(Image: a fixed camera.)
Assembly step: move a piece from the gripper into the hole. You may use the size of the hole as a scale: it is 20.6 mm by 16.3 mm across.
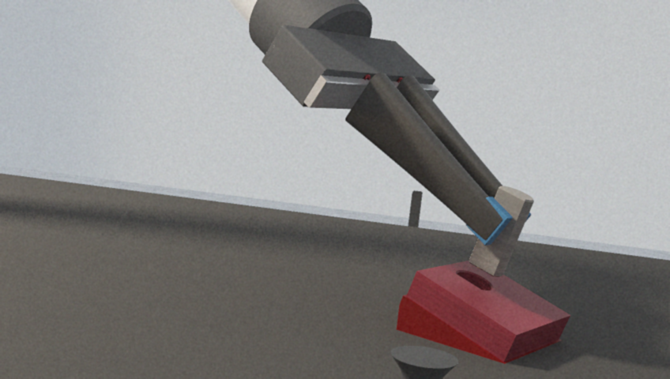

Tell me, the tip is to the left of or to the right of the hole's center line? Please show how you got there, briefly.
Tip at (485, 269), hole at (474, 280)
Gap along the axis ≈ 9.1 mm
Pushed straight in, it lands at (479, 283)
Its miss has a component of 5.4 px to the right
Scale that way ≈ 1.84 px/mm
Offset = 5.4 / 1.84 = 2.9 mm
Answer: Right
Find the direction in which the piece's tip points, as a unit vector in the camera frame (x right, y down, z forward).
[-0.33, 0.91, 0.26]
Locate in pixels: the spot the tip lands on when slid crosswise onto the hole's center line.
(480, 265)
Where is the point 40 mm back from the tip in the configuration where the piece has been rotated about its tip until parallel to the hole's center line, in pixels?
(513, 204)
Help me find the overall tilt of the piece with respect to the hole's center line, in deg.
2°
